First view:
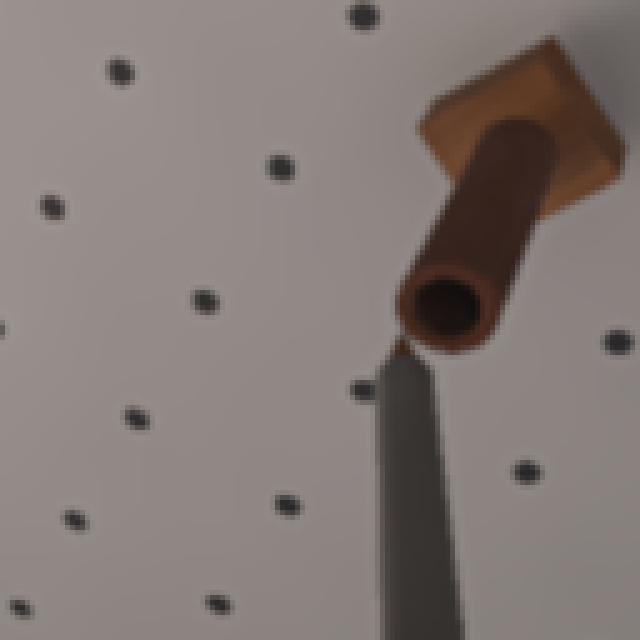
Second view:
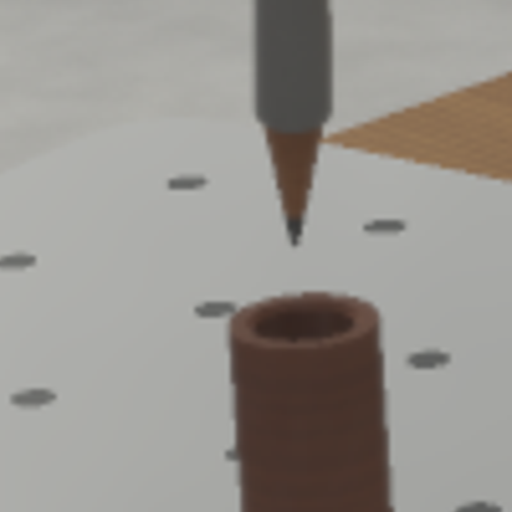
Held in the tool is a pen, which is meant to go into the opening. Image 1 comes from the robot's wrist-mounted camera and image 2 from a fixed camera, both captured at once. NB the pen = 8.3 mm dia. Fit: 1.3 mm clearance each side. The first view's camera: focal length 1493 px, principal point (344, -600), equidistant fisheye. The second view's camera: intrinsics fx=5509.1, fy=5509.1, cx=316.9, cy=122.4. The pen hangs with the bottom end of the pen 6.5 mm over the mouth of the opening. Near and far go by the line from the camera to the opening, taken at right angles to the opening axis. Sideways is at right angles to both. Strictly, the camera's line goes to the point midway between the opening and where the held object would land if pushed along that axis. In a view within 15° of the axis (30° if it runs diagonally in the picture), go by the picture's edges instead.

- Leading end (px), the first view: (401, 334)
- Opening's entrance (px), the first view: (447, 309)
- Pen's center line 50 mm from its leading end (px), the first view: (411, 481)
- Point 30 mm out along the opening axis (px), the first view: (402, 404)
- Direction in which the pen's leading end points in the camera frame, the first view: [0.01, 0.24, 0.97]
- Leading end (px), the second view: (295, 244)
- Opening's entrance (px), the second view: (303, 320)
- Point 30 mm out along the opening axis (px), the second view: (285, 56)
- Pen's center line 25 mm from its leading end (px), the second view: (292, 52)
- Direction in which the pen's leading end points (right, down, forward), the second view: [0.01, 0.82, 0.57]
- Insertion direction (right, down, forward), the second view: [0.07, 0.94, 0.33]
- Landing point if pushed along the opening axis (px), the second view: (299, 301)
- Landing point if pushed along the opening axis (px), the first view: (411, 316)

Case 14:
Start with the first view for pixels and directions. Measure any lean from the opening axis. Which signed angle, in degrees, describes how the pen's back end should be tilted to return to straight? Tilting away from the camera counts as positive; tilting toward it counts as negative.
+11°

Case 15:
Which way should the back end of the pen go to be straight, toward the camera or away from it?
Away from the camera, by 11°.

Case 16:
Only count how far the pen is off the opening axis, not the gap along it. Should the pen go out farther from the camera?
No

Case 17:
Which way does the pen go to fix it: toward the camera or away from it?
Toward the camera, 3.7 mm.

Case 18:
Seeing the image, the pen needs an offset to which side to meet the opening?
The right

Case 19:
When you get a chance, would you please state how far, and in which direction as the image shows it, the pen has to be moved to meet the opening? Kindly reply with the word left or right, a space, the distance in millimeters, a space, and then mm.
right 4.6 mm

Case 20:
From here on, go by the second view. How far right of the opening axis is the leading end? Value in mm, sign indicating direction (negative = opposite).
-0.4
